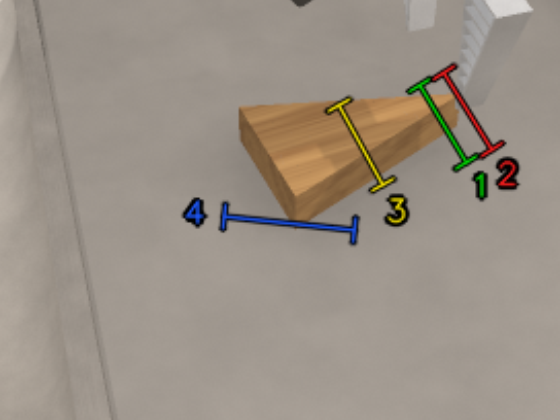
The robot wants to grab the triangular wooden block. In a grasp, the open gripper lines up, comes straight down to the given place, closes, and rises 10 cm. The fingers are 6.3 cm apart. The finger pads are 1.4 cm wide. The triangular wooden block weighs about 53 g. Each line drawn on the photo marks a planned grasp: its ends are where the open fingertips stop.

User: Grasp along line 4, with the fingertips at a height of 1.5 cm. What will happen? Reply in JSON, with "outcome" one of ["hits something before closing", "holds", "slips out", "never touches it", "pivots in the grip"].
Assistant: {"outcome": "never touches it"}
